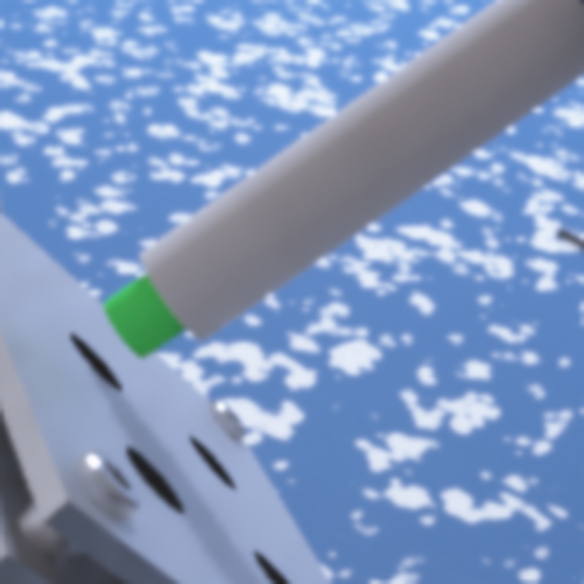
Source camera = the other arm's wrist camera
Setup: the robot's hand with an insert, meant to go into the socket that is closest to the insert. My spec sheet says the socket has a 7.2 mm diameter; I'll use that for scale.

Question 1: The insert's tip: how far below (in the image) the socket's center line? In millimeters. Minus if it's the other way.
-0.4
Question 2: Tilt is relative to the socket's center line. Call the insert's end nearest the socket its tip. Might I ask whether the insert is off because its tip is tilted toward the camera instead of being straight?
No
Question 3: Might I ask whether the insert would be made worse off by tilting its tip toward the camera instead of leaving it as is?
No
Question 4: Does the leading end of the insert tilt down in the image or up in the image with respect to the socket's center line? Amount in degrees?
up, 7°
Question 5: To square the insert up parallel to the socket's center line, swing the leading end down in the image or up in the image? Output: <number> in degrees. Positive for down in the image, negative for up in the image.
7
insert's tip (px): (123, 331)
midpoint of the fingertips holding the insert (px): (575, 33)
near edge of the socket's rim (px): (90, 367)
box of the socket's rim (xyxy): [69, 332, 122, 391]
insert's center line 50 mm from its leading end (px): (578, 11)
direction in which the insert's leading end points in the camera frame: [-0.78, 0.55, 0.29]
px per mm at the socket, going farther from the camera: 2.0
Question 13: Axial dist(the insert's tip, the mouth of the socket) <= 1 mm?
no
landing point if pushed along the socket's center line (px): (91, 360)
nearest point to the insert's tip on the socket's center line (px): (128, 332)
